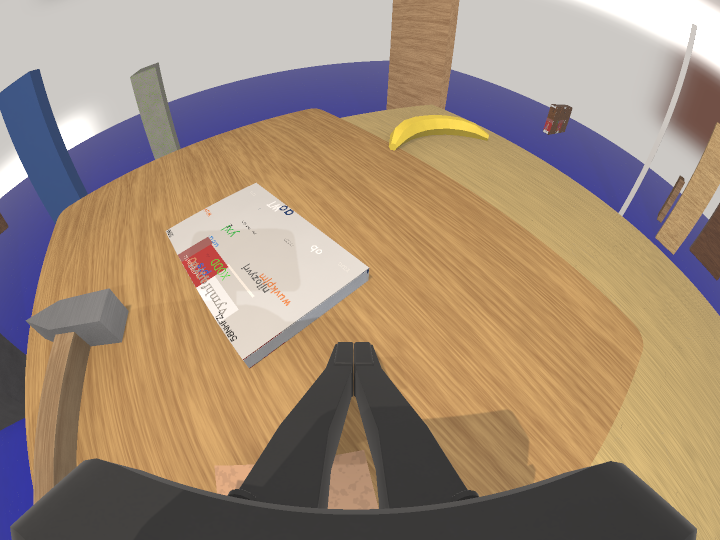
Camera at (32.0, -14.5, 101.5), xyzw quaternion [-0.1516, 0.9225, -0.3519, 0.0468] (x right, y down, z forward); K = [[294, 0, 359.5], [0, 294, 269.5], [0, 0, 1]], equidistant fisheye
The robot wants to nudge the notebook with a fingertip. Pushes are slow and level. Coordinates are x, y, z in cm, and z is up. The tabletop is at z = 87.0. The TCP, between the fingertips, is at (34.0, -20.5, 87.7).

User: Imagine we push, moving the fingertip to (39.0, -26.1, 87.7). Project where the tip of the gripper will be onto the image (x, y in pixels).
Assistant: (309, 259)

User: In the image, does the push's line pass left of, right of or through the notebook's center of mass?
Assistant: Right of it

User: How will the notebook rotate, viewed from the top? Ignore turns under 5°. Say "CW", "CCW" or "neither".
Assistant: CCW

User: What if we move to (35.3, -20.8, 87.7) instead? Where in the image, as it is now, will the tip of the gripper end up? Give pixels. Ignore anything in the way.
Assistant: (331, 344)
